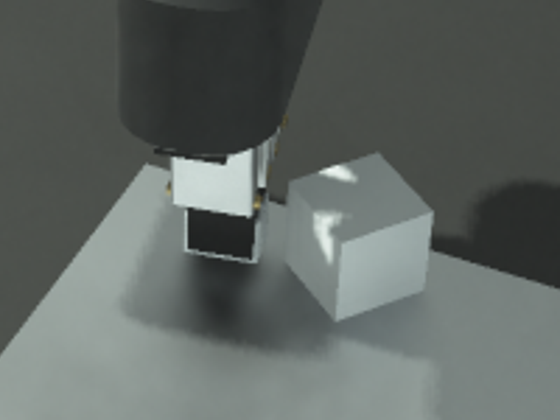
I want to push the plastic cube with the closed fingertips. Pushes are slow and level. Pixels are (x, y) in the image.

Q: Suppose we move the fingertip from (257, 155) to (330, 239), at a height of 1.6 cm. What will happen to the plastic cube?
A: It slides, and turns counterclockwise by about 35° (seen from above).
